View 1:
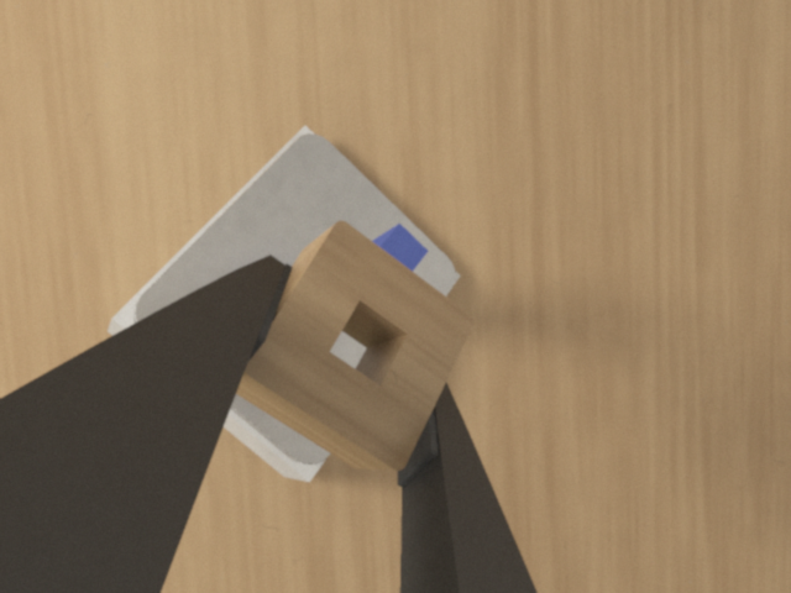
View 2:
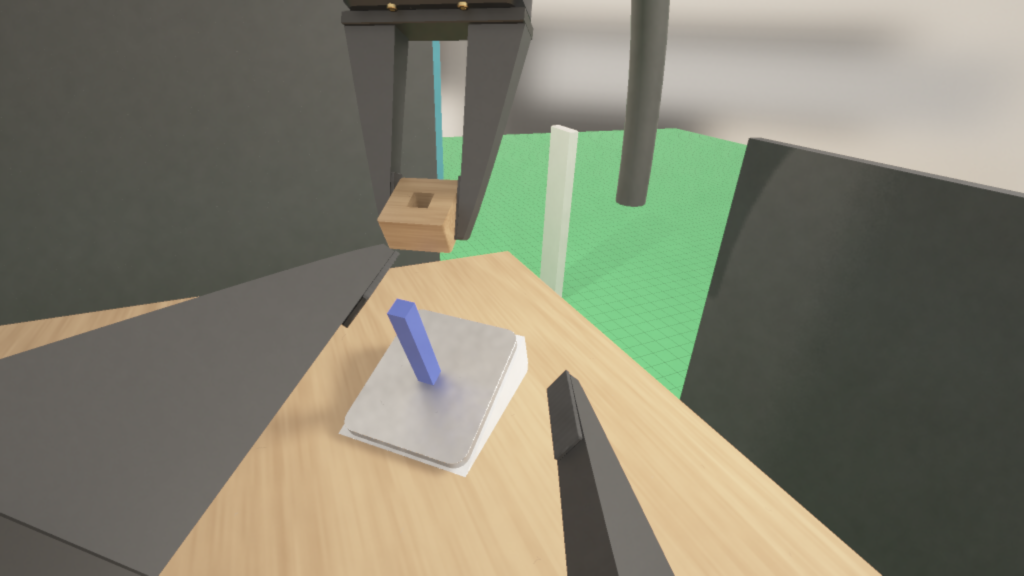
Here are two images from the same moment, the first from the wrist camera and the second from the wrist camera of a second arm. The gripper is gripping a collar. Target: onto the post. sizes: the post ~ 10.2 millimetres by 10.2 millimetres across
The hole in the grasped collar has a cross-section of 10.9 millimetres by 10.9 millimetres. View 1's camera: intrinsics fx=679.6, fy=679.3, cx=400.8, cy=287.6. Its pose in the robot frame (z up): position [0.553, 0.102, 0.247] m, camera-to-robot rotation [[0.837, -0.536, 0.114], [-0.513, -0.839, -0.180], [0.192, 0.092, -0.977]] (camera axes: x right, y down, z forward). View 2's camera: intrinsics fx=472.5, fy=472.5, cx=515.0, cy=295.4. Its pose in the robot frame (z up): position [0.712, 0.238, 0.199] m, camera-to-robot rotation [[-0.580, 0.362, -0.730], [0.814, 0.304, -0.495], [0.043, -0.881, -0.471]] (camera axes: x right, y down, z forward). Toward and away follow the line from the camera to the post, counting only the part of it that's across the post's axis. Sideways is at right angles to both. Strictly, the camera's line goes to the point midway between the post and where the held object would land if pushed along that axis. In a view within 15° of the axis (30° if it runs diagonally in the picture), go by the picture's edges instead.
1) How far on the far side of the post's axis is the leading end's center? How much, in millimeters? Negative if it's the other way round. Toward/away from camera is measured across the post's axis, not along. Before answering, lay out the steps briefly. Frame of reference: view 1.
View 1: leading end at [332, 355], post at [403, 251]
View 2: leading end at [429, 228], post at [400, 308]
Let g be the gap along the axis, d the offset away from view 1's camera, and s the offset downward in view 1
s ≈ 14.7 mm
In view 1 it looks -22.3 mm out along the axis: 0.49 g + 0.87 d - 0.08 s = -22.3
In view 2 it looks 31.9 mm out along the axis: 0.69 g - 0.24 d + 0.68 s = 31.9
Solving: g = 19.5 mm, d = -35.3 mm
Final answer: -35.3
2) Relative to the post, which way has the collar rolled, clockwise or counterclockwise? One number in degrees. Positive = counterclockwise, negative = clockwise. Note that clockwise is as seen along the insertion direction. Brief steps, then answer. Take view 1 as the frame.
Across its leading end, its midline runs from [263, 309] to [396, 399]
Matched to the post, that would run from [270, 300] to [391, 408]
So it's rolled about 8° counterclockwise
Final answer: +8
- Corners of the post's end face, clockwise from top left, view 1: [399, 223], [428, 251], [406, 279], [376, 251]
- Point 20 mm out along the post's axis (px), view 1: [441, 230]
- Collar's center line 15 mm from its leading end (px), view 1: [362, 345]
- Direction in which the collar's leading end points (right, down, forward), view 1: [-0.45, 0.21, 0.87]
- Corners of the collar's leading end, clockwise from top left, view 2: [411, 205], [469, 208], [451, 253], [388, 248]
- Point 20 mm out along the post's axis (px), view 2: [389, 280]
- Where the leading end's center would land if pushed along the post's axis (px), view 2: [438, 256]
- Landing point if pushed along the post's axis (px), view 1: [302, 364]
